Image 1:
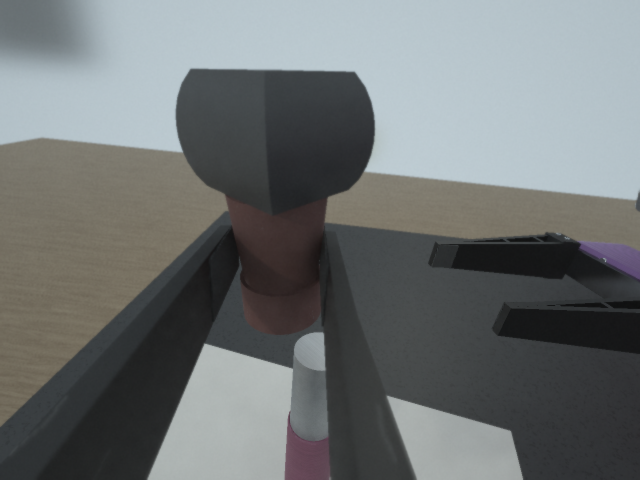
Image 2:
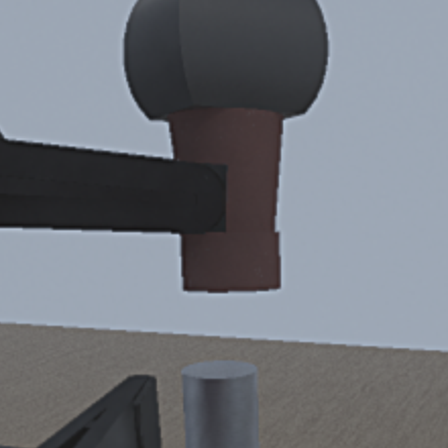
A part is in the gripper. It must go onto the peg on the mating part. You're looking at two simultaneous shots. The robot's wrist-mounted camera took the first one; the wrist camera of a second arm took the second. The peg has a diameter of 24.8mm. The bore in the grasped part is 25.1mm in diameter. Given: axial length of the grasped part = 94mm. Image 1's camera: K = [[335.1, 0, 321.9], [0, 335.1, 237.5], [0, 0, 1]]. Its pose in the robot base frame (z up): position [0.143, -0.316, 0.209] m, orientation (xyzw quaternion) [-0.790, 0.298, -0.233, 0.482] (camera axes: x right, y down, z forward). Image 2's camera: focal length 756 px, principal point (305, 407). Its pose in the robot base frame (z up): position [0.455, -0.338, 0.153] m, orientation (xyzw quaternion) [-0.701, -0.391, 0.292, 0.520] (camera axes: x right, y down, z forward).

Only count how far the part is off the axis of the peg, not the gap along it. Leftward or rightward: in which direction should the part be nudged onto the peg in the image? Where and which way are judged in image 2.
Leftward
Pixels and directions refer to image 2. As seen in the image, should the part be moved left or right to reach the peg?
Left
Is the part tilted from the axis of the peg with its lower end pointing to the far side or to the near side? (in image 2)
near side
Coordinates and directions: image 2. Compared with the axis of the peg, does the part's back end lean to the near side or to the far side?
far side
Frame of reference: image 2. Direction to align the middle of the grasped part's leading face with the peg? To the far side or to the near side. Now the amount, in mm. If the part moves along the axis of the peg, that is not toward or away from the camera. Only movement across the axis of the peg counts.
near side, 17.6 mm
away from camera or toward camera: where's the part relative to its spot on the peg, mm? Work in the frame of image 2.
away from camera, 17.6 mm
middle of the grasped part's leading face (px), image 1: (283, 308)
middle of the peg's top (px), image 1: (320, 350)
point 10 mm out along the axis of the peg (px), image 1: (321, 333)
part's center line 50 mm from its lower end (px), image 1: (278, 202)
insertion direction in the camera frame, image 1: [-0.08, 0.90, 0.43]
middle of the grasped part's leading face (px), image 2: (232, 289)
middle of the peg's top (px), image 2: (219, 369)
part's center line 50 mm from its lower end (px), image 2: (226, 135)
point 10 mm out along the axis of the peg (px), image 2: (218, 339)
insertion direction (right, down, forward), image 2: [0.00, 0.96, 0.29]
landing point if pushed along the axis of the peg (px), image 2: (234, 356)
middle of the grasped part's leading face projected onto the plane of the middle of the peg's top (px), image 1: (281, 349)
